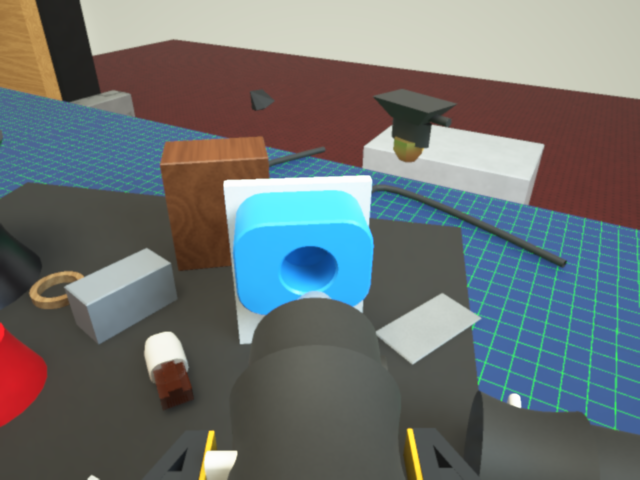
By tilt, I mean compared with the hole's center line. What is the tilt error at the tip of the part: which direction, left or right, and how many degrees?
Right, 5°

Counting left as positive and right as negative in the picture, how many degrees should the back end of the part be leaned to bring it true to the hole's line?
-5°

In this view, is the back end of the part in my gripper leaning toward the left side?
Yes

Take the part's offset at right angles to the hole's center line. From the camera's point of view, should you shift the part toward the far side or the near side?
The far side

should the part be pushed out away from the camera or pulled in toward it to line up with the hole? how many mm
pushed out away from the camera, 9 mm
